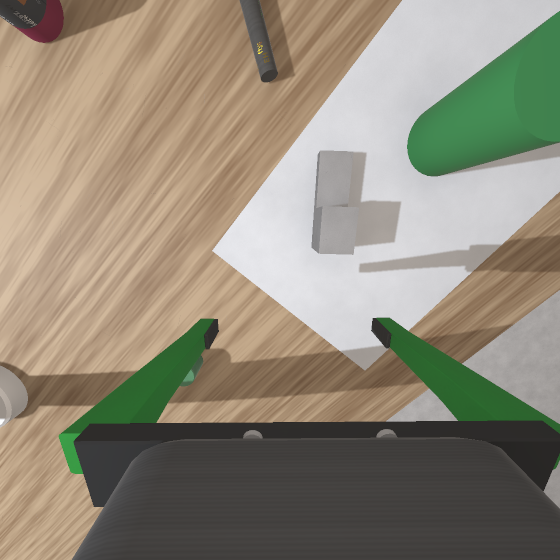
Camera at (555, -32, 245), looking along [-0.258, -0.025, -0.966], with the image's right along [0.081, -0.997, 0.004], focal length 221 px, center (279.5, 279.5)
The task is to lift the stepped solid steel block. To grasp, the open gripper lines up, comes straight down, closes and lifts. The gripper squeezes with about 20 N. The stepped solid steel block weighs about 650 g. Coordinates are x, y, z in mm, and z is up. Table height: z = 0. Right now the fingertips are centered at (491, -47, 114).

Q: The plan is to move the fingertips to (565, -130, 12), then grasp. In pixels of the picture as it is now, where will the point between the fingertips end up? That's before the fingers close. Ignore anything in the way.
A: (376, 218)

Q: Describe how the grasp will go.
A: A finger hits the stepped solid steel block on the way in.
